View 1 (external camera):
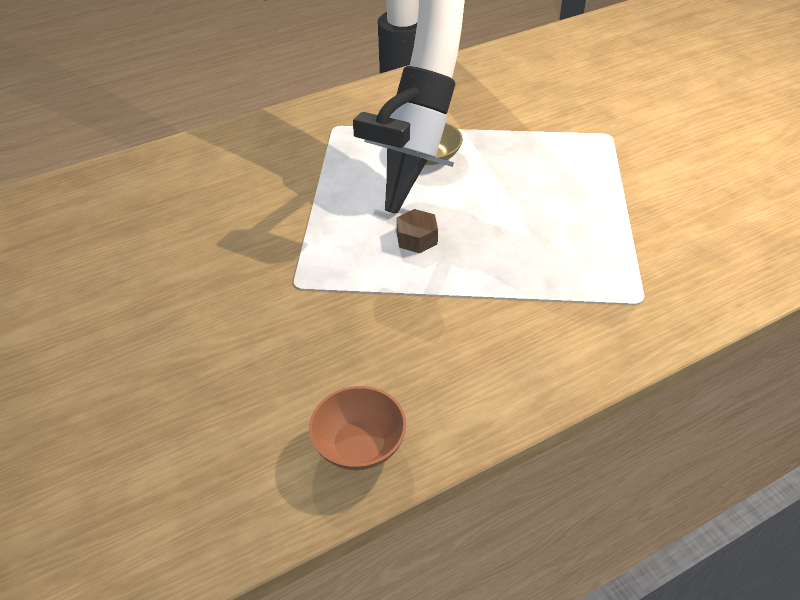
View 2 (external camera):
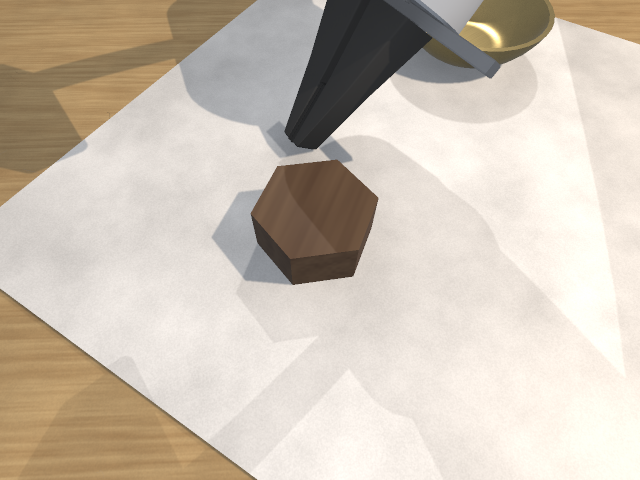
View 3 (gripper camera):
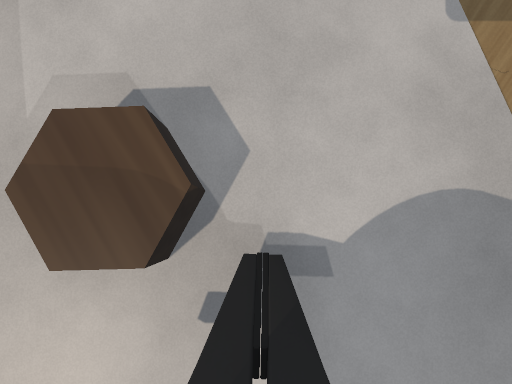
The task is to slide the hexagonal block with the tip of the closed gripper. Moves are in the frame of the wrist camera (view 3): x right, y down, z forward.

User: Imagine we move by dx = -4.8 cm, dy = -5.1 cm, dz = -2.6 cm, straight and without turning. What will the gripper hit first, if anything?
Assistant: The hexagonal block
